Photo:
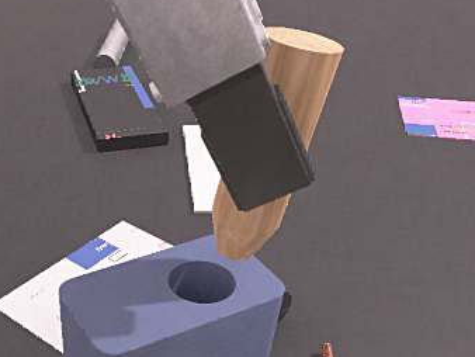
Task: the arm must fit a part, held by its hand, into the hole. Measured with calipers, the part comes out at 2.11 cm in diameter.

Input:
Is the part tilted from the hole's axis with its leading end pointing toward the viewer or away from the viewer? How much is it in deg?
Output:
7.0 degrees toward
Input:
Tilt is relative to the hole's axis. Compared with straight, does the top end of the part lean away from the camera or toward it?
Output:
away
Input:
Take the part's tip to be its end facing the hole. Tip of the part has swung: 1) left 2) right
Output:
1
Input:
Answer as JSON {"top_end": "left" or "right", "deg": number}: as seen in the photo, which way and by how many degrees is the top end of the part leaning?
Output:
{"top_end": "right", "deg": 8.2}
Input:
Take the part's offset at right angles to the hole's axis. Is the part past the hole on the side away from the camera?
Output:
Yes
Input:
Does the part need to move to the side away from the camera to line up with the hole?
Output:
No
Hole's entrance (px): (201, 281)
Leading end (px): (233, 251)
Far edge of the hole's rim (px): (205, 261)
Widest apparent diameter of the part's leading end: 36 px
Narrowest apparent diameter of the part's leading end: 17 px
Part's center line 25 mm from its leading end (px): (257, 178)
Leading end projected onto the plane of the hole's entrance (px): (230, 272)
